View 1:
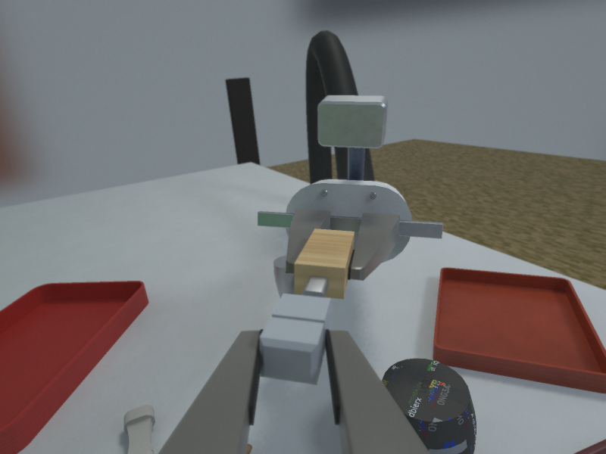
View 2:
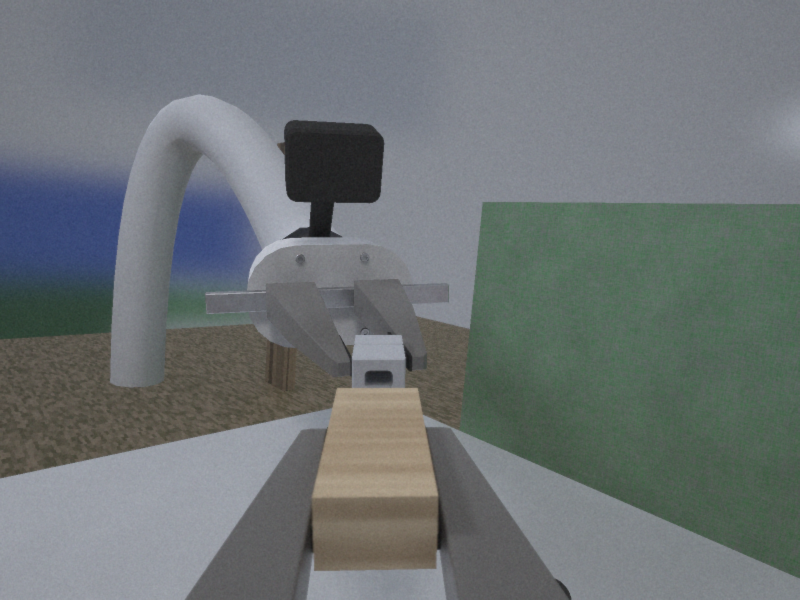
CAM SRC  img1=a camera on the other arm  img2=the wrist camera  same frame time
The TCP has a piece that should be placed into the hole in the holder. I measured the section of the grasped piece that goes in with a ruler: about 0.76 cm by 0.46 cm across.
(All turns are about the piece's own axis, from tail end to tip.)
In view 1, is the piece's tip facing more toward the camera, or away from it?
Toward
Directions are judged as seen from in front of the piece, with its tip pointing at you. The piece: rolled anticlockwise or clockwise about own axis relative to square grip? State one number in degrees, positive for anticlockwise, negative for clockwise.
0
